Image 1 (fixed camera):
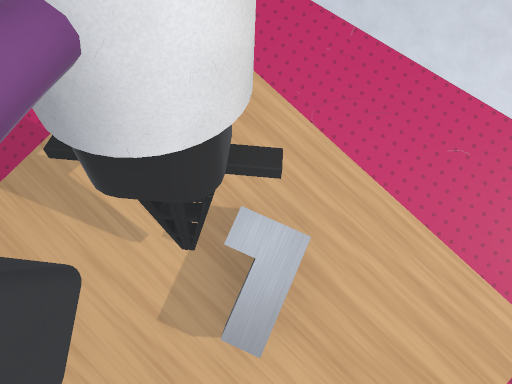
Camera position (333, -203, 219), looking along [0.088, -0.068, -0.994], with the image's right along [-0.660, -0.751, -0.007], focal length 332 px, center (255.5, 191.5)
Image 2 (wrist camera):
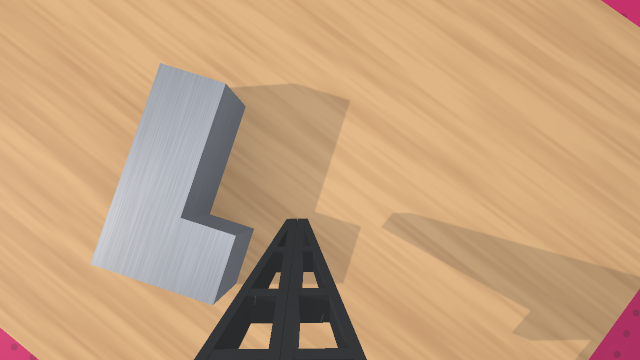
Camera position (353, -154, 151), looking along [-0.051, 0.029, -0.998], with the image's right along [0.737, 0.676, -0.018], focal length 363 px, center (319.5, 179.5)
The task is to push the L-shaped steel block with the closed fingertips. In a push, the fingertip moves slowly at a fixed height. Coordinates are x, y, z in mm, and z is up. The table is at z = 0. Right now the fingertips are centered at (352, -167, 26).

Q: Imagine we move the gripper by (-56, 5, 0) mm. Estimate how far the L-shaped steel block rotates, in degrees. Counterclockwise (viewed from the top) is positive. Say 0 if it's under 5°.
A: 20
